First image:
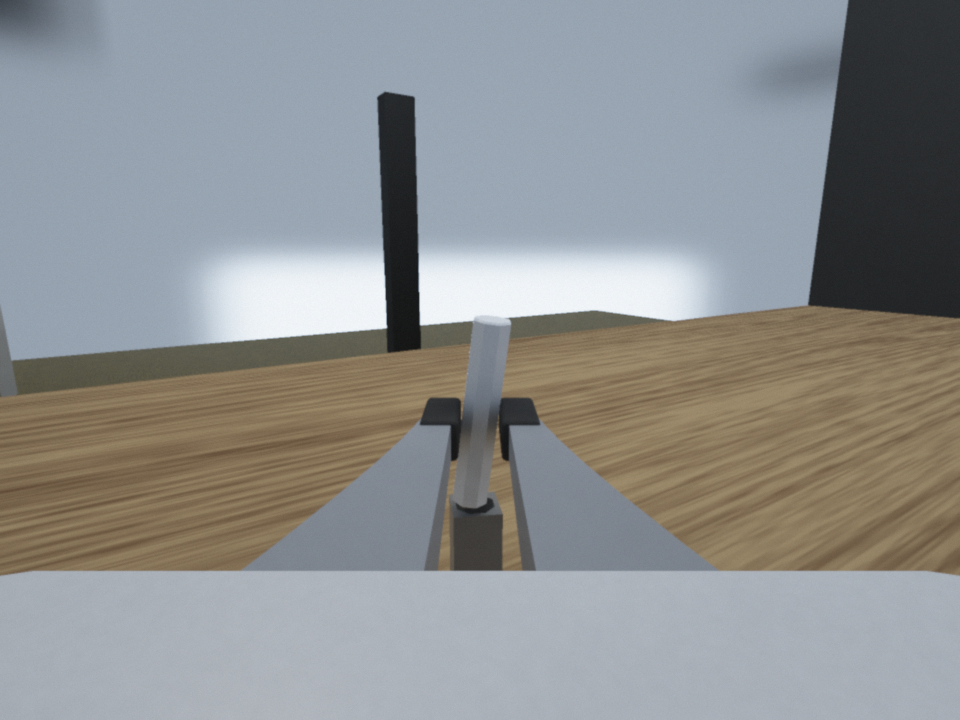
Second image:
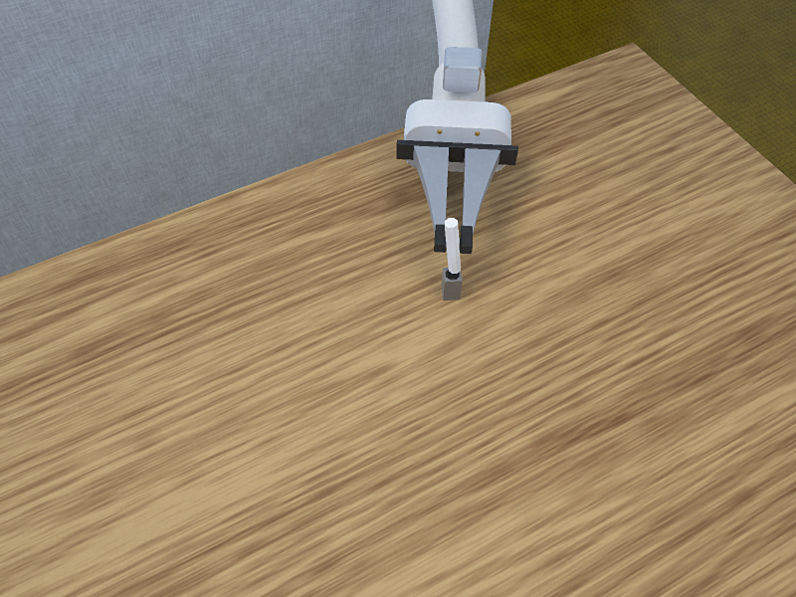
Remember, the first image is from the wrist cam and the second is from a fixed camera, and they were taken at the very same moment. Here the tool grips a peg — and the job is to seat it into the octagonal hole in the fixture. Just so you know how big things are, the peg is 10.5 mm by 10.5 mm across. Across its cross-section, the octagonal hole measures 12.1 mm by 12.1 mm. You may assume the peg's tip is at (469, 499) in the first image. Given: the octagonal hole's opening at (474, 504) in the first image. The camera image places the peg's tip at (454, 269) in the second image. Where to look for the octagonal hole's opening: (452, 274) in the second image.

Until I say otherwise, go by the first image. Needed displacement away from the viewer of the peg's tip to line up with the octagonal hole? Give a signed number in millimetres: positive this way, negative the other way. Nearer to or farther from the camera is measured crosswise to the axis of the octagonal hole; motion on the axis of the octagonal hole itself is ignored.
+3
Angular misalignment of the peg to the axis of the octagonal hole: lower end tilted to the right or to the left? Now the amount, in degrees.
7 degrees left
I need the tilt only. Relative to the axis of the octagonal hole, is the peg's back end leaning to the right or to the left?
right
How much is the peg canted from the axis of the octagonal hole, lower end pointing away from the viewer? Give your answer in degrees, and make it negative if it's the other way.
+4
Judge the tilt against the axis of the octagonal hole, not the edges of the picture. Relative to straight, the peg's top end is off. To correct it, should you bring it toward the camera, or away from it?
away
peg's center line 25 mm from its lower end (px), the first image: (478, 426)
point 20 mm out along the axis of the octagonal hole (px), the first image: (474, 444)
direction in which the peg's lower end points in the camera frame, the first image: [-0.12, 0.95, 0.28]
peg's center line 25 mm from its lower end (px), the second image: (453, 249)
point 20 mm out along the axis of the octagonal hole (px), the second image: (454, 260)
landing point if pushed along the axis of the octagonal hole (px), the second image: (454, 271)
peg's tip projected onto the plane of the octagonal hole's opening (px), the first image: (469, 508)
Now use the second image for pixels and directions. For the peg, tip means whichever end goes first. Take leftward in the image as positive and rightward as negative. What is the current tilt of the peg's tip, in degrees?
-7°
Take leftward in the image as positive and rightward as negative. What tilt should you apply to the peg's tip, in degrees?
7°
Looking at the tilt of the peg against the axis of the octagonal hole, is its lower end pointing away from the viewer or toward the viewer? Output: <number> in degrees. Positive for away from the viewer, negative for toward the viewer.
-4
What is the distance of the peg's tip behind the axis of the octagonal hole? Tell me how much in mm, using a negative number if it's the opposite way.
+3
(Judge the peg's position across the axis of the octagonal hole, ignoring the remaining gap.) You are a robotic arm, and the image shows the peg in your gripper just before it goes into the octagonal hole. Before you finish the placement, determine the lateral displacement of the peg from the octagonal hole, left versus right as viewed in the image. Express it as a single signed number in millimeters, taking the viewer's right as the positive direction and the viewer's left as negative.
+1 mm
